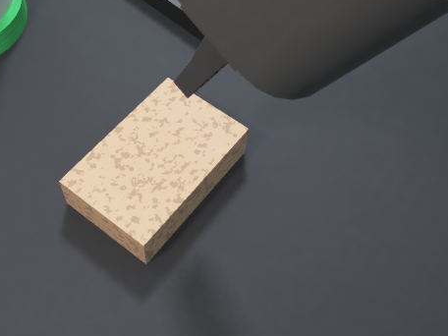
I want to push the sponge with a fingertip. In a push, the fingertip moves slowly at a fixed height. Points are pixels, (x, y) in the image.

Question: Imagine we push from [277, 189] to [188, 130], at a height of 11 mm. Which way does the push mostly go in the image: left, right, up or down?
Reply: left

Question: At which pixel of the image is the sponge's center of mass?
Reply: [157, 166]

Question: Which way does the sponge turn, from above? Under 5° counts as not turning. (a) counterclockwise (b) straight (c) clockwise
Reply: a
